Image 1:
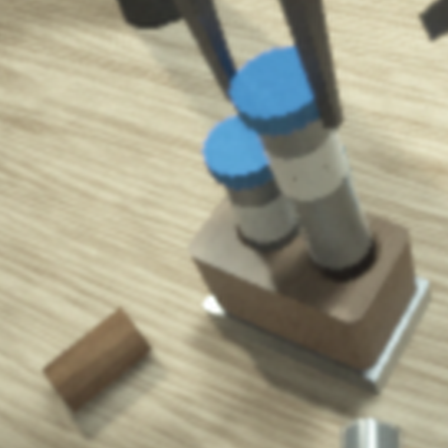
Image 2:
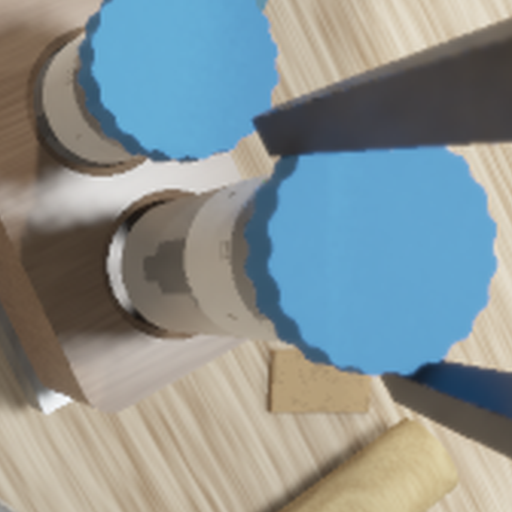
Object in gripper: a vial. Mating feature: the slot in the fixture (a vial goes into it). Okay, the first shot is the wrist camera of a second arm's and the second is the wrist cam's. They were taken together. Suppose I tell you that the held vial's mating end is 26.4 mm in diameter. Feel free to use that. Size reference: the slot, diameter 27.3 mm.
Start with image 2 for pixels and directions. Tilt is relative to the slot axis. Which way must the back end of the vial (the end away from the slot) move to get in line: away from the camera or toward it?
Away from the camera
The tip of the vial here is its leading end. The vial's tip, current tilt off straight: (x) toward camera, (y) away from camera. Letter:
y
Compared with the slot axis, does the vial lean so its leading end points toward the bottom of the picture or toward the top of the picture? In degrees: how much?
down, 1.5 degrees
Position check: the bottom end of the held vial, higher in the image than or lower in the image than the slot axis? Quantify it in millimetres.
lower, 0.4 mm
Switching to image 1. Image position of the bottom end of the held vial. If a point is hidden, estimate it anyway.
(340, 242)
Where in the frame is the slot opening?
(344, 251)
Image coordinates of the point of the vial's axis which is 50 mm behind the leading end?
(309, 163)
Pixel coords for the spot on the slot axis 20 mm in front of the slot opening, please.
(336, 222)
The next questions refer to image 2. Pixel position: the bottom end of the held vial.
(183, 266)
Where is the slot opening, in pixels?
(174, 264)
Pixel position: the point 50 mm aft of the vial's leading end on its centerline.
(271, 258)
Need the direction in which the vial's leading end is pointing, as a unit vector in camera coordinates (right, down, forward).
[-0.40, 0.07, 0.91]
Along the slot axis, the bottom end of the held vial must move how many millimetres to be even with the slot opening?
7.8 mm
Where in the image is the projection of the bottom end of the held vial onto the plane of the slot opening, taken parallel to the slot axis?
(170, 266)
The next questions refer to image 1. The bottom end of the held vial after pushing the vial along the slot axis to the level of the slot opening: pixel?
(343, 253)
